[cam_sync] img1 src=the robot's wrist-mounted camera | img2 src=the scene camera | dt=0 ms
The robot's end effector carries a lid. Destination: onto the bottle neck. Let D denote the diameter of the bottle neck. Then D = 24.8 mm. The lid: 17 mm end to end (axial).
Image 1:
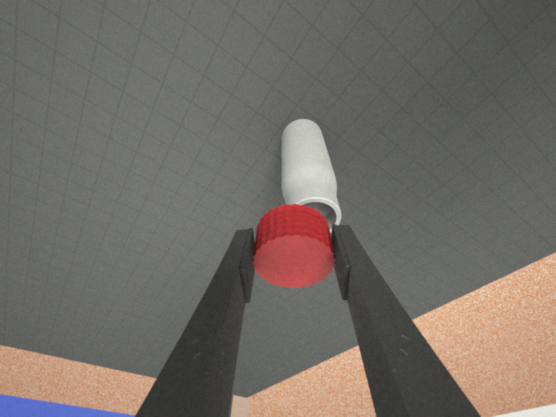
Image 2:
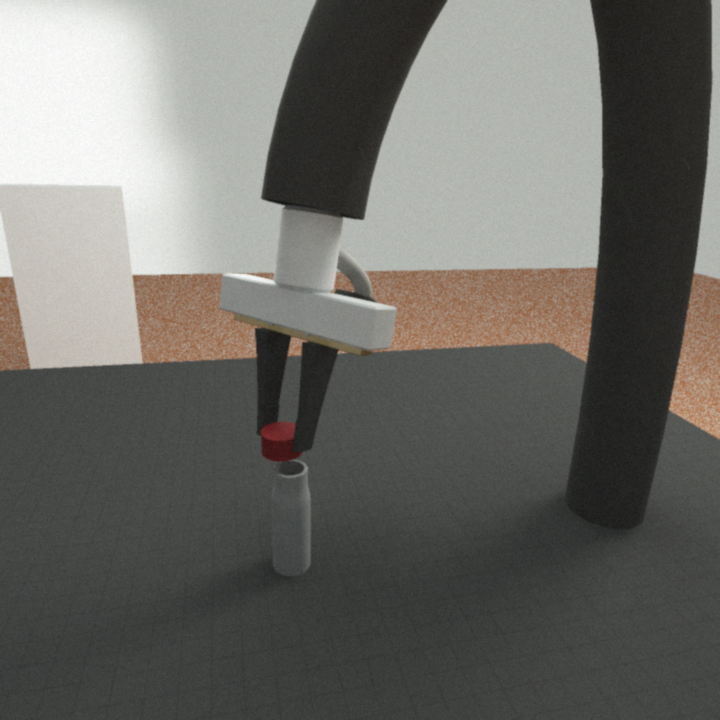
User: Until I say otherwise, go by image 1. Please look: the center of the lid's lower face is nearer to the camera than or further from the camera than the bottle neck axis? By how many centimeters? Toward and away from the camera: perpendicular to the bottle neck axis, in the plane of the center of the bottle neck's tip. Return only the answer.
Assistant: 0.25 cm nearer
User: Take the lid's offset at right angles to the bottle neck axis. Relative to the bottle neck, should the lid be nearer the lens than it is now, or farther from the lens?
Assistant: Farther
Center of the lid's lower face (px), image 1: (292, 232)
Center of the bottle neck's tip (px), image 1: (313, 219)
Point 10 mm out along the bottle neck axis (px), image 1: (316, 235)
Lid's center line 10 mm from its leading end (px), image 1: (293, 250)
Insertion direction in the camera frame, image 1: [0.01, -0.63, 0.77]
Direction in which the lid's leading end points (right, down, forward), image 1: [0.02, -0.63, 0.77]
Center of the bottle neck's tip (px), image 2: (290, 468)
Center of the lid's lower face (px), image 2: (282, 451)
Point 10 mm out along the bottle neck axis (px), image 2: (290, 456)
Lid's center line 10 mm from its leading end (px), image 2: (282, 439)
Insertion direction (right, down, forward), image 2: [-0.03, 0.93, 0.35]
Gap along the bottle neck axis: 0.95 cm
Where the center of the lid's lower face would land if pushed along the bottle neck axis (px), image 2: (282, 462)
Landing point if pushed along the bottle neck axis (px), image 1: (291, 217)
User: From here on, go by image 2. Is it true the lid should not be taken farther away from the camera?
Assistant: Yes
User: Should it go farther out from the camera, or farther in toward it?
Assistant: Farther in toward the camera, 8.3 mm.
